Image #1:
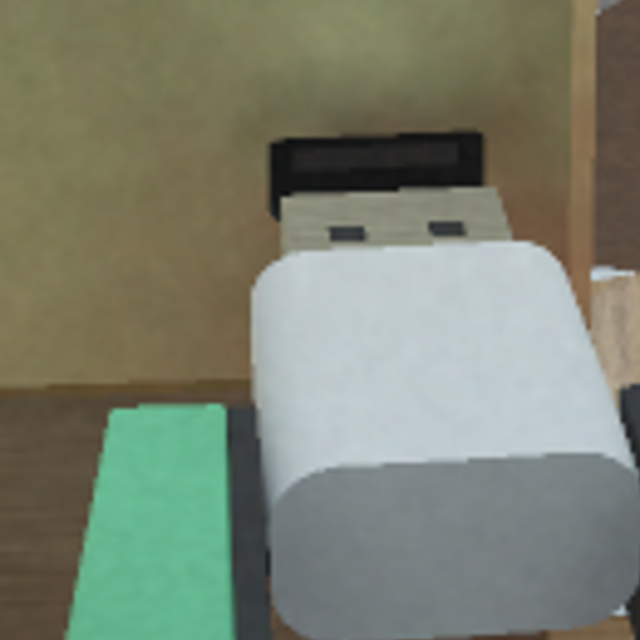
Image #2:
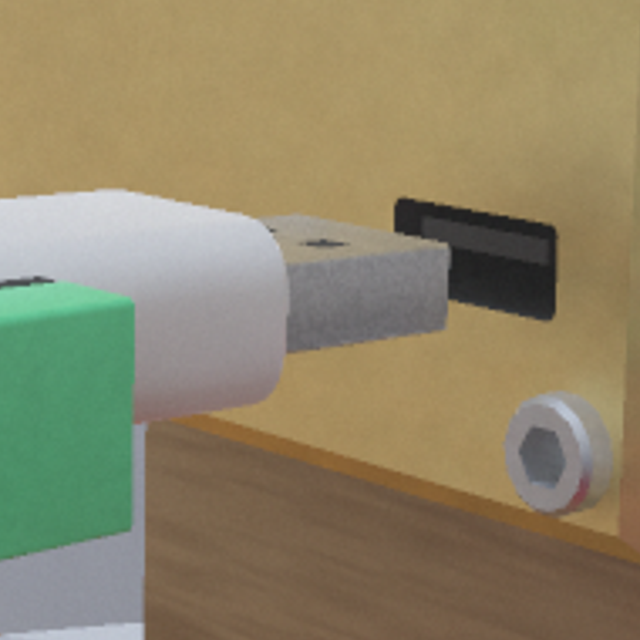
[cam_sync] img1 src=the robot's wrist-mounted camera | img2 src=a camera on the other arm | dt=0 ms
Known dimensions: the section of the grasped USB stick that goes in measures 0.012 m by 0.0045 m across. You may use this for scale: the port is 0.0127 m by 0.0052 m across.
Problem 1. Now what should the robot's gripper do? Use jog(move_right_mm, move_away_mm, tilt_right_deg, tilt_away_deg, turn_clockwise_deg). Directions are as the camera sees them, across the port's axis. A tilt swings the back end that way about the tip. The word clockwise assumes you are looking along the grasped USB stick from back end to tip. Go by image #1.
jog(-0.1, 0.0, 0, 0, 0)
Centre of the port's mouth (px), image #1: [376, 176]
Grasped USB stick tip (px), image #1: [388, 226]
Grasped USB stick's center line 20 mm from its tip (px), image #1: [425, 396]
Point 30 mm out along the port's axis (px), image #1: [428, 425]
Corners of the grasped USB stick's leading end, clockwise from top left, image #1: [279, 194], [496, 184], [495, 257], [281, 268]
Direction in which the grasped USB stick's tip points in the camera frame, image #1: [-0.06, -0.25, 0.97]
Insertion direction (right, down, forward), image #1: [-0.05, -0.25, 0.97]
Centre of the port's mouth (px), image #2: [472, 257]
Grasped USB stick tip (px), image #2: [371, 270]
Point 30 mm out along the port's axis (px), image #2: [2, 317]
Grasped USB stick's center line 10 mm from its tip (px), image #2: [220, 289]
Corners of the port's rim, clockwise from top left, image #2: [394, 195], [558, 225], [554, 323], [392, 287]
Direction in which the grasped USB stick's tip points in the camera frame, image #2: [0.72, -0.09, 0.69]
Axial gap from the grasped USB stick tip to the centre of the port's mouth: 7.3 mm
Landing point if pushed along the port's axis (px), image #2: [473, 257]
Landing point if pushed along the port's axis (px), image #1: [378, 175]
